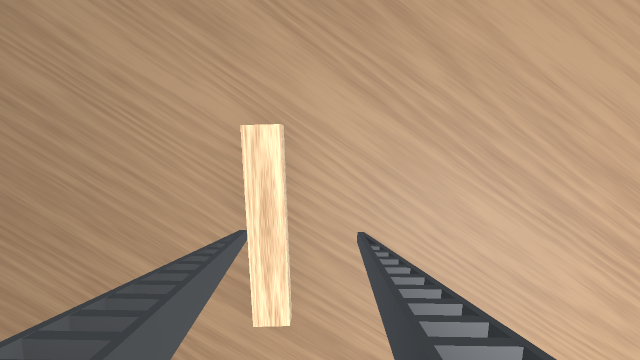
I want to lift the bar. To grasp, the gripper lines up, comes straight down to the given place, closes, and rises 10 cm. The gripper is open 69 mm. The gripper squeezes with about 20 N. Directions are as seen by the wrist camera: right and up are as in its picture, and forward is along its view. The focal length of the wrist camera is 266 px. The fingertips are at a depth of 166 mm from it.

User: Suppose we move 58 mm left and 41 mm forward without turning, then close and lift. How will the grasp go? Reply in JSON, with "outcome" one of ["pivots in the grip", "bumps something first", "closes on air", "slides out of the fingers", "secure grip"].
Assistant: {"outcome": "bumps something first"}

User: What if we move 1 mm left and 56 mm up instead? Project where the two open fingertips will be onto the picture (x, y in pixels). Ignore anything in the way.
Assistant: [245, 145] and [356, 147]

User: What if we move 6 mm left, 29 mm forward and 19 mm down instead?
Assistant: [249, 253] and [343, 254]

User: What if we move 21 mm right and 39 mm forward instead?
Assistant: [288, 224] and [377, 226]
